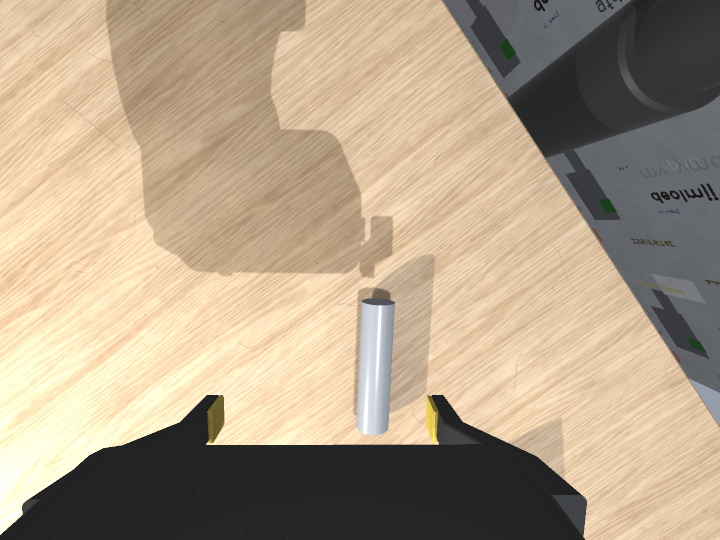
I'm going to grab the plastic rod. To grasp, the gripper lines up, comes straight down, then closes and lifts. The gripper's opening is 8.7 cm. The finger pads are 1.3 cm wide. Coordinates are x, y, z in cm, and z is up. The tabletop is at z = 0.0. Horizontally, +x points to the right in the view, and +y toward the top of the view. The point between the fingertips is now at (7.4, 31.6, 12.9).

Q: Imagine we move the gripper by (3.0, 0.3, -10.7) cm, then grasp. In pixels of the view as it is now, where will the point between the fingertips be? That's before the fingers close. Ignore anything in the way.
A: (377, 330)

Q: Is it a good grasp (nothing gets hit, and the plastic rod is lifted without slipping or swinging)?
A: No

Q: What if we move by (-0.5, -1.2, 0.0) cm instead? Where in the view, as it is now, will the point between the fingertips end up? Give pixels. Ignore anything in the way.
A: (314, 436)

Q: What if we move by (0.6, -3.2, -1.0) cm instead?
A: (342, 463)
